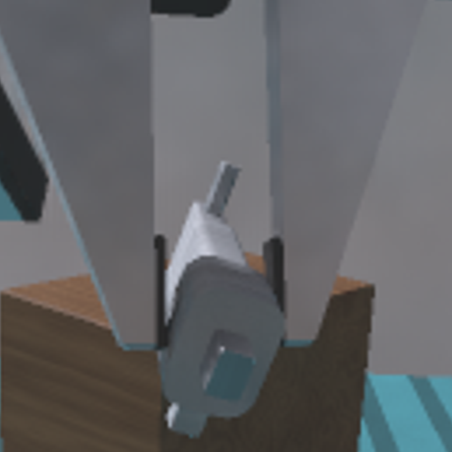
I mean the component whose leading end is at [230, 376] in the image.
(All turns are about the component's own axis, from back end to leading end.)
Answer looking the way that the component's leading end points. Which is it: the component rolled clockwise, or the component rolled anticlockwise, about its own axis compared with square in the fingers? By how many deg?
17 deg anticlockwise
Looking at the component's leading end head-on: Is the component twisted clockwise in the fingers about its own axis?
yes
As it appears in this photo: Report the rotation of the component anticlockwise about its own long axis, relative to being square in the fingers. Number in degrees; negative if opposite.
-17
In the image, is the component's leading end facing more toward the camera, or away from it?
toward
